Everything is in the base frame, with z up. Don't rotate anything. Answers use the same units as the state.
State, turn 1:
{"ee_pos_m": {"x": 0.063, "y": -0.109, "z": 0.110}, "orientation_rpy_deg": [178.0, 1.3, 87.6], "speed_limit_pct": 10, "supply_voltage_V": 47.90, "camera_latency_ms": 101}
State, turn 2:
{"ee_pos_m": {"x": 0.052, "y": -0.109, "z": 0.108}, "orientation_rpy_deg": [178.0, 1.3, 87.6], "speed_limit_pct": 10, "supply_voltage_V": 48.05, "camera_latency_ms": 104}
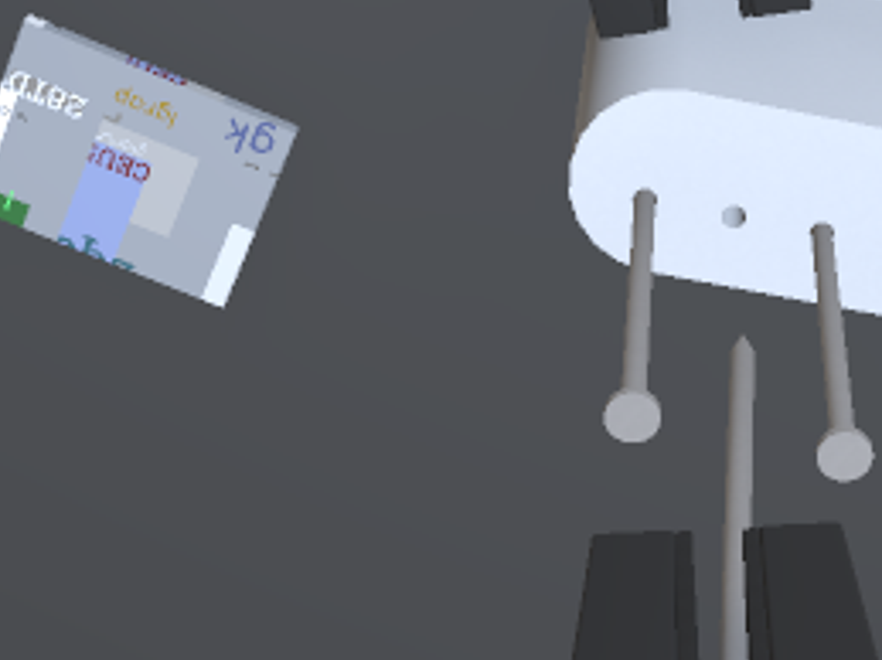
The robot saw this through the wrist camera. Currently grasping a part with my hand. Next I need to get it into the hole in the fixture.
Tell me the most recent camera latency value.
104 ms
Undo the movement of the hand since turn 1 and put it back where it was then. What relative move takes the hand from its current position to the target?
{"x": 0.011, "y": 0.000, "z": 0.002}
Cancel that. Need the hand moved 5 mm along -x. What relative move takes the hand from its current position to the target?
{"x": -0.005, "y": 0.000, "z": 0.000}
